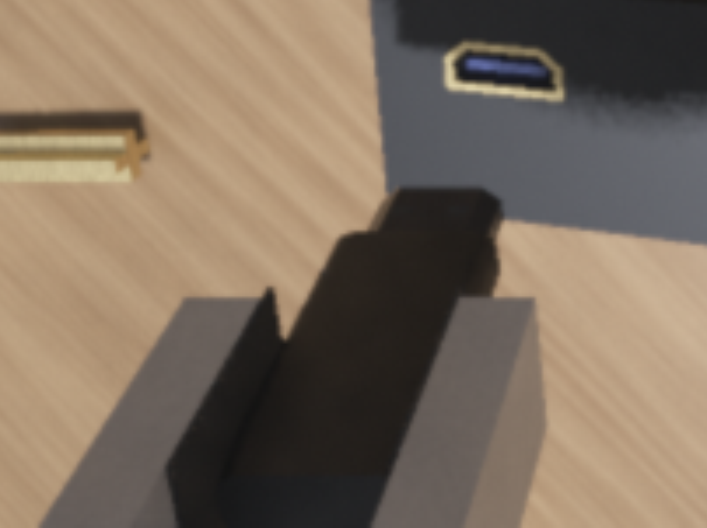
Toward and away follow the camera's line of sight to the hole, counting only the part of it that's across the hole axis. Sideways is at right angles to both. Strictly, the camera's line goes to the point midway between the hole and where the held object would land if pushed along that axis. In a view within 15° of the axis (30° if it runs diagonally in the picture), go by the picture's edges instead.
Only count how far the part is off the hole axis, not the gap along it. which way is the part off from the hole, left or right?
right
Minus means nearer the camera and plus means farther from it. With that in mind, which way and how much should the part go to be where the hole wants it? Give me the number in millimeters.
-1.2 mm
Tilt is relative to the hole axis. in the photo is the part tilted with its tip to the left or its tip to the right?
left
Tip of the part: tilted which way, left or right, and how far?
11° to the left
